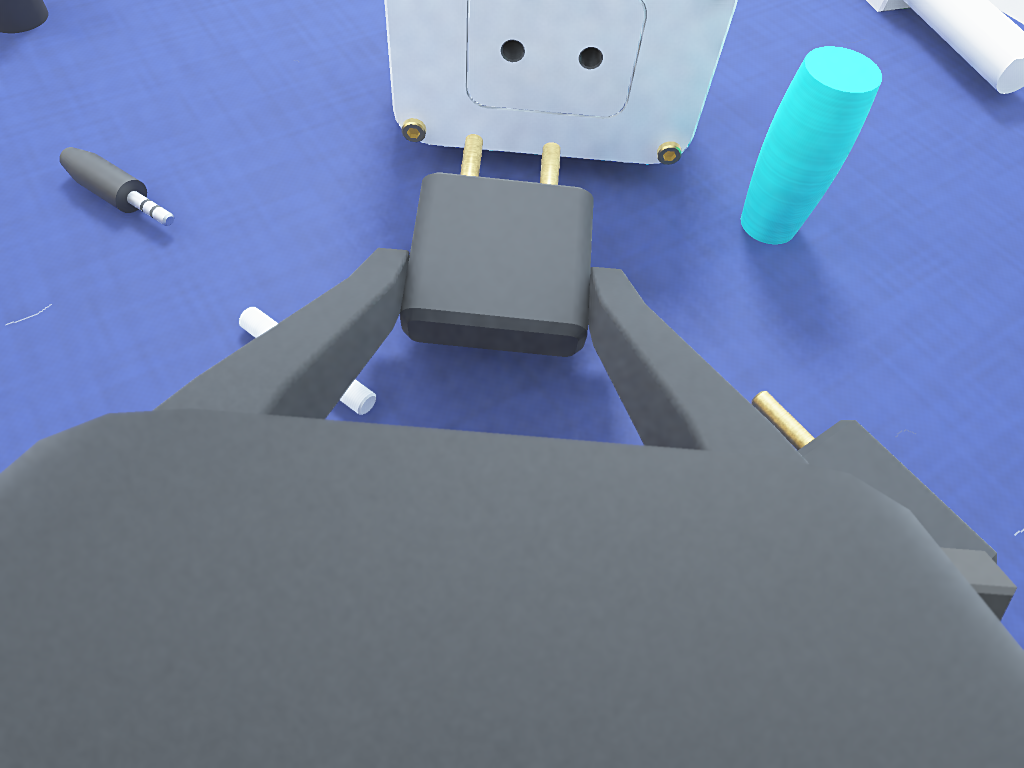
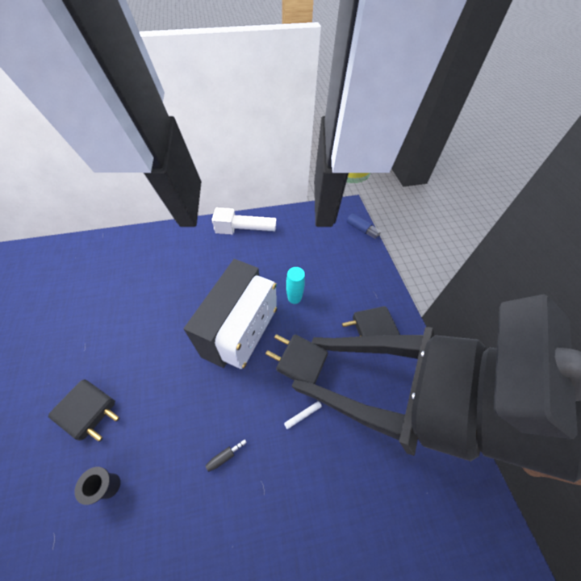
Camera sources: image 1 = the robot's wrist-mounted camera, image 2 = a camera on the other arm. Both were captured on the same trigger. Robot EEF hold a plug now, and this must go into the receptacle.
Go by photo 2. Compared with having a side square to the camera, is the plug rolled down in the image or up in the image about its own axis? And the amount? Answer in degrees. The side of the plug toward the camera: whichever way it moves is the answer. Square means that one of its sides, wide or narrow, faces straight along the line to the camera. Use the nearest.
20 degrees up

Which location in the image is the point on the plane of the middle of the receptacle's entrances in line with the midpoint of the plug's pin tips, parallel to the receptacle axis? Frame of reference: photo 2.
(255, 337)

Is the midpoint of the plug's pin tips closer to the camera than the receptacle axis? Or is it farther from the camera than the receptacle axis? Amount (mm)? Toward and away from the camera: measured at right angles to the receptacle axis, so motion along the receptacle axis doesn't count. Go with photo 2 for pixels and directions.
10 mm farther

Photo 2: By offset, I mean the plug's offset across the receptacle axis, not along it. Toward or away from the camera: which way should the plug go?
Toward the camera

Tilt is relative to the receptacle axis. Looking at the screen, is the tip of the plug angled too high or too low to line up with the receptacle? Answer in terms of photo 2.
Too high

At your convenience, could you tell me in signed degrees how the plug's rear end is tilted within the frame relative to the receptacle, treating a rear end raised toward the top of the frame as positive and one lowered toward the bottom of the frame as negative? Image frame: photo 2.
-4°

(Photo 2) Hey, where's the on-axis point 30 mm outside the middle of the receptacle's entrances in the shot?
(286, 336)

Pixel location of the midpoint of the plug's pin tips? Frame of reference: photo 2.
(270, 344)

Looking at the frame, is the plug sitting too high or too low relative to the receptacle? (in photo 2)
Too low

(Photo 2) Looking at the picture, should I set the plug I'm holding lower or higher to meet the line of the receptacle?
higher

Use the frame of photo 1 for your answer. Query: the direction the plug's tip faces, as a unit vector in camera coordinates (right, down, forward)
[0.08, -0.91, 0.41]

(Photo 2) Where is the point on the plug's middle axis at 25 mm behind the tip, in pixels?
(293, 356)

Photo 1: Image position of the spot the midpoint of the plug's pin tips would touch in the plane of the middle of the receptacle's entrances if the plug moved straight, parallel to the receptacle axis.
(516, 100)

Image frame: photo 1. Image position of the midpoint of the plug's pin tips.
(513, 143)

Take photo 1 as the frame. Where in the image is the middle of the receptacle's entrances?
(551, 54)

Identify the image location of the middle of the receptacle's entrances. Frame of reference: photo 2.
(258, 324)

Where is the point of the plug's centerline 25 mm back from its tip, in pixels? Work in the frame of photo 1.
(504, 226)

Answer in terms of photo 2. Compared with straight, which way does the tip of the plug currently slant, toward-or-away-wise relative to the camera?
Toward the camera

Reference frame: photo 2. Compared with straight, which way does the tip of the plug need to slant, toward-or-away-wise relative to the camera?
Away from the camera

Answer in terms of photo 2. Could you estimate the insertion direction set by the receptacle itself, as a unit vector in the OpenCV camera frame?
[-0.91, -0.35, 0.21]

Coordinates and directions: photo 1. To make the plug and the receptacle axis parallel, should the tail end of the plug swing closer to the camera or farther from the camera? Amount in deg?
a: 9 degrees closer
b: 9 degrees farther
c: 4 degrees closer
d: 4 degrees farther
a

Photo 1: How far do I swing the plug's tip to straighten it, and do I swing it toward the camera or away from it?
9°, away from the camera
